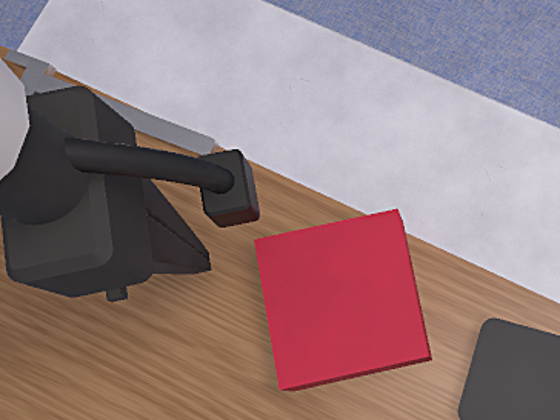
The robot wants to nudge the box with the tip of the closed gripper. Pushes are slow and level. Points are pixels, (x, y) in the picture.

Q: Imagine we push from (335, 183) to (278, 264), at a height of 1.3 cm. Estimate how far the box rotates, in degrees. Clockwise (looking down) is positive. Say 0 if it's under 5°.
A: -22
